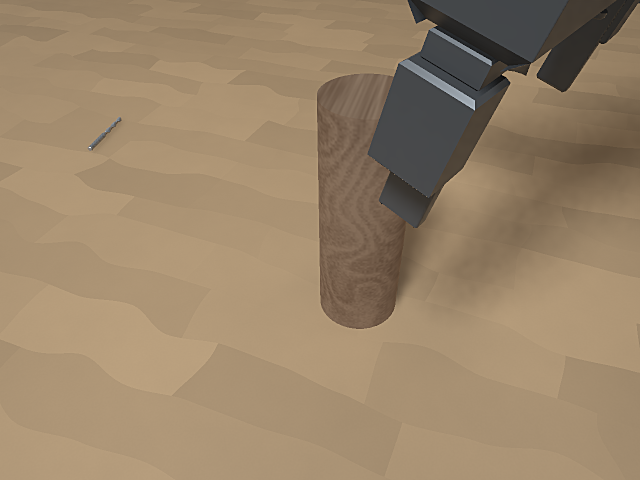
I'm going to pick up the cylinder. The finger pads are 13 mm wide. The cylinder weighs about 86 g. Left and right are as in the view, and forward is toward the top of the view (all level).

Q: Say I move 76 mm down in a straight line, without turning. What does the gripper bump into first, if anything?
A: Nothing
